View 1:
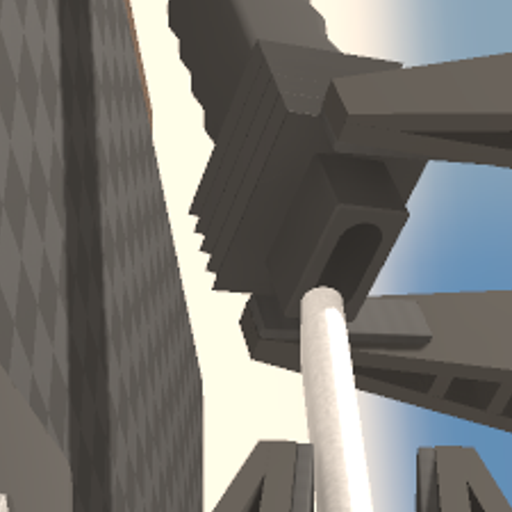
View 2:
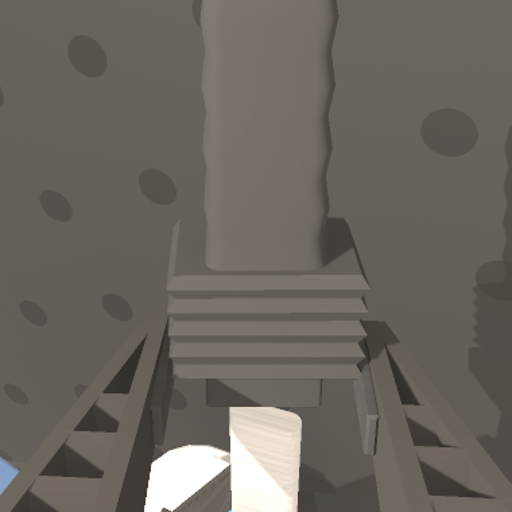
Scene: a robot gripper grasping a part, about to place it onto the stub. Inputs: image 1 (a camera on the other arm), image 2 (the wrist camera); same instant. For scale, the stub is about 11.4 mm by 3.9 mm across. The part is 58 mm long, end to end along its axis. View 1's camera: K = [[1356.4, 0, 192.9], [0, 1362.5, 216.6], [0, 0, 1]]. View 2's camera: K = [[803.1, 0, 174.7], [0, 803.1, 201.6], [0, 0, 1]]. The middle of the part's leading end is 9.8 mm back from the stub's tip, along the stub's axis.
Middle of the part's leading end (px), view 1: x=346, y=267
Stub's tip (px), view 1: x=320, y=330
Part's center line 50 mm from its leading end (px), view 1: x=236, y=7
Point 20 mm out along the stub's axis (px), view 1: x=304, y=203
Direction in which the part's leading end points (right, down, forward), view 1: [0.20, 0.65, -0.73]
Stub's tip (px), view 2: x=265, y=415
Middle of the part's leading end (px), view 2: x=262, y=389
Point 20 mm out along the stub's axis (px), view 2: x=266, y=320
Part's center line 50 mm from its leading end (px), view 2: x=266, y=42
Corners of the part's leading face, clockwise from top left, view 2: x=207, y=371, x=315, y=371, x=321, y=408, x=206, y=408
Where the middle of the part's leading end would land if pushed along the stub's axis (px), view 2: x=261, y=434
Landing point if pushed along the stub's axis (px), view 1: x=356, y=333
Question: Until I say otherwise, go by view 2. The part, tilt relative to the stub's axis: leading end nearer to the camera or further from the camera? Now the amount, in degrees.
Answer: Nearer, 11.2°
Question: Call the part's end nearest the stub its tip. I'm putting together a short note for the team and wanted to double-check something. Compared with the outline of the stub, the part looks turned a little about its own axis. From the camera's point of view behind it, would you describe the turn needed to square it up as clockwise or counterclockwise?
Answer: Clockwise
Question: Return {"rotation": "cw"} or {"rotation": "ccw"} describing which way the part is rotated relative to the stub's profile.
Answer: {"rotation": "ccw"}
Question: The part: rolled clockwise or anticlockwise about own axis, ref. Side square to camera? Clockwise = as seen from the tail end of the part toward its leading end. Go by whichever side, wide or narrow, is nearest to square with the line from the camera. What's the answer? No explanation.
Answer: Anticlockwise
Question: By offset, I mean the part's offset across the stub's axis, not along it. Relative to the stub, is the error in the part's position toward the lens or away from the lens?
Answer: Toward the lens
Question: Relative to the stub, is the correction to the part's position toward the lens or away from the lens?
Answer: Away from the lens
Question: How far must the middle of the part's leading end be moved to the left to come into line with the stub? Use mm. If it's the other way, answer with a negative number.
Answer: -0.5
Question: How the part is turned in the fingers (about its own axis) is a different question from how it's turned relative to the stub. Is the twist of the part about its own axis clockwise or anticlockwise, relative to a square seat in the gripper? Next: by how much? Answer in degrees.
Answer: Anticlockwise, 3.2°
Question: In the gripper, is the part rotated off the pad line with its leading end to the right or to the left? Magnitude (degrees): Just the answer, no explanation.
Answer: 0.0°
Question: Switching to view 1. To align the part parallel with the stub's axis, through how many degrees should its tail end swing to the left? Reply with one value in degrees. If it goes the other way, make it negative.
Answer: -10.3
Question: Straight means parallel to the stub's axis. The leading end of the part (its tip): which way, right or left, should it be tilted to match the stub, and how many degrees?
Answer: Left, 10.3°
